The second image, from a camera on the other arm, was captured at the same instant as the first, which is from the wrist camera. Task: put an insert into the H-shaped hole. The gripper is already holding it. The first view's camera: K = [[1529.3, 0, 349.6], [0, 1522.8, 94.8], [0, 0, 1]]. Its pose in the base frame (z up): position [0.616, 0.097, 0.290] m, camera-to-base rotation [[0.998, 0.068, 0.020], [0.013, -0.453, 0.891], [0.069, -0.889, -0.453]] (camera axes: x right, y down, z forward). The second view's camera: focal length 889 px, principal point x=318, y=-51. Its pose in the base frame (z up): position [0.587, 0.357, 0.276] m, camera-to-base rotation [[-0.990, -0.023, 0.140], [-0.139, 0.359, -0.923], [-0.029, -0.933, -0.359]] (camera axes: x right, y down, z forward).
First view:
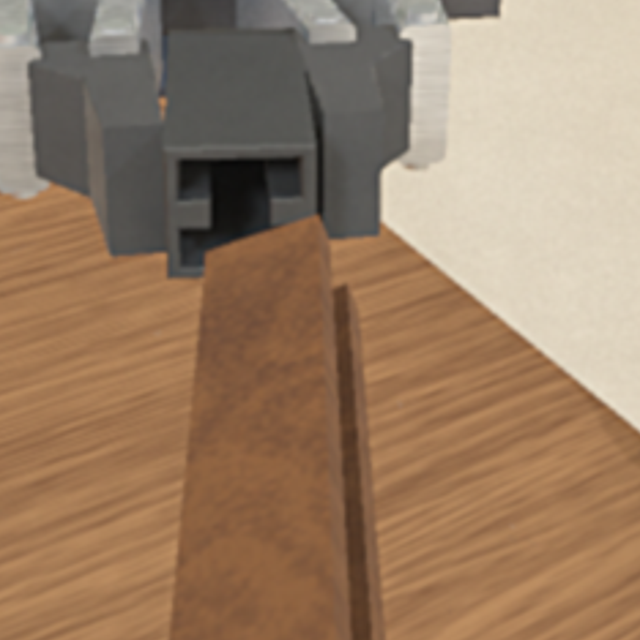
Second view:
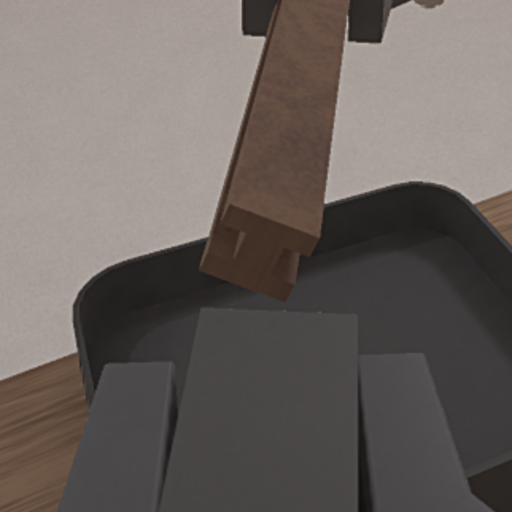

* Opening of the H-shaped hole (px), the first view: x=240, y=214
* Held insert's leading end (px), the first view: x=283, y=281
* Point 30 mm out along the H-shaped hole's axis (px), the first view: x=246, y=339
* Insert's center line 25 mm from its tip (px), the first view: x=282, y=403
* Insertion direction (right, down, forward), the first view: [-0.09, -0.41, 0.91]
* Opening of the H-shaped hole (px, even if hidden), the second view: x=279, y=364
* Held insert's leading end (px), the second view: x=258, y=254
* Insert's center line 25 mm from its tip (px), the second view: x=279, y=151
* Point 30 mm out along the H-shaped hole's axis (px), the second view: x=294, y=209
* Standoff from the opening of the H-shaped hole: 19 mm
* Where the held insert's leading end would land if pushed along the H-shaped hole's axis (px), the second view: x=243, y=358
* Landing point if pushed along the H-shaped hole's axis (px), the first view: x=276, y=207
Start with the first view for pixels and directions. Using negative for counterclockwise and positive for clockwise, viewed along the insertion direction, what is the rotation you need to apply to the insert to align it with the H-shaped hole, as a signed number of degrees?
+21°
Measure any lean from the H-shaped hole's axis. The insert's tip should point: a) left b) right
a
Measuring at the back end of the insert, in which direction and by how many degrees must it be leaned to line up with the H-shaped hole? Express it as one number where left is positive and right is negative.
-3°
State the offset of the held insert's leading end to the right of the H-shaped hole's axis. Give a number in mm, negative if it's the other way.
5
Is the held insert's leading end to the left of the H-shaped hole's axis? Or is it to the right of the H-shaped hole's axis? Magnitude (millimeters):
Right, 5 mm
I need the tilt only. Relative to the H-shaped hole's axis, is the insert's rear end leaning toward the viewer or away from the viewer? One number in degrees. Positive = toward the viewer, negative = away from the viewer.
0
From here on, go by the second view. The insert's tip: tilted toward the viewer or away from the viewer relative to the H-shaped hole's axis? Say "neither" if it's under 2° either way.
neither
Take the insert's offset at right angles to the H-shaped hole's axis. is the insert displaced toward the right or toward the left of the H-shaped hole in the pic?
toward the left
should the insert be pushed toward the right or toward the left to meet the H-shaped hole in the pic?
toward the right
